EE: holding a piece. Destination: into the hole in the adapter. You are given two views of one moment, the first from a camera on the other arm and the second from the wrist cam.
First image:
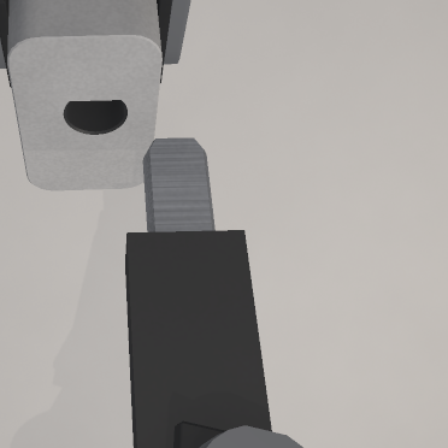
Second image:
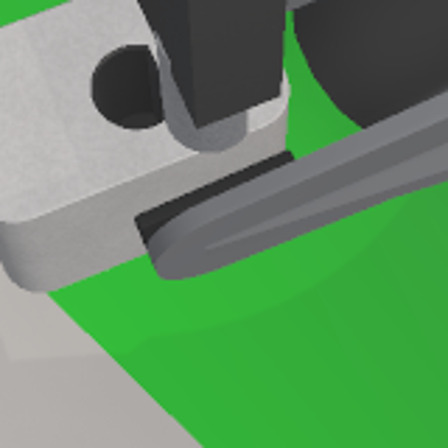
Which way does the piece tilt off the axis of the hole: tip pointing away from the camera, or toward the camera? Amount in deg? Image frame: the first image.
Away, 0.1°

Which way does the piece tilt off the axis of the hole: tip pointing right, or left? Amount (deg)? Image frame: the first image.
Right, 0.6°

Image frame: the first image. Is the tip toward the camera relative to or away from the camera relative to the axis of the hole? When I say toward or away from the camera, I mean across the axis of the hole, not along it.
Toward

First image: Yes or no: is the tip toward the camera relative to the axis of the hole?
Yes

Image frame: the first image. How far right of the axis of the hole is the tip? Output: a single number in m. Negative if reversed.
0.0140

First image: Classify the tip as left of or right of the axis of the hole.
Right
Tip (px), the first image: (173, 146)
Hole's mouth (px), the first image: (95, 114)
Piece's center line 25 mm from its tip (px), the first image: (184, 270)
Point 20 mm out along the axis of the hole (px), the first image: (99, 201)
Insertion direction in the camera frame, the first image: [-0.04, -0.90, 0.44]
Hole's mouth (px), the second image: (136, 86)
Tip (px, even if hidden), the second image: (209, 121)
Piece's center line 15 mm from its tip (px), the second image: (207, 65)
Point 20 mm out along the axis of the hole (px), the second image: (126, 13)
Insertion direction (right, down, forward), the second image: [-0.03, 0.21, 0.98]
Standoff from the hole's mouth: 0.0121 m
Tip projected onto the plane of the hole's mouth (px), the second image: (211, 160)
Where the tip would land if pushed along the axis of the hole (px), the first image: (168, 94)

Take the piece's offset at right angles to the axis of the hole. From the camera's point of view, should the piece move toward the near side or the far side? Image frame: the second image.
Toward the far side.
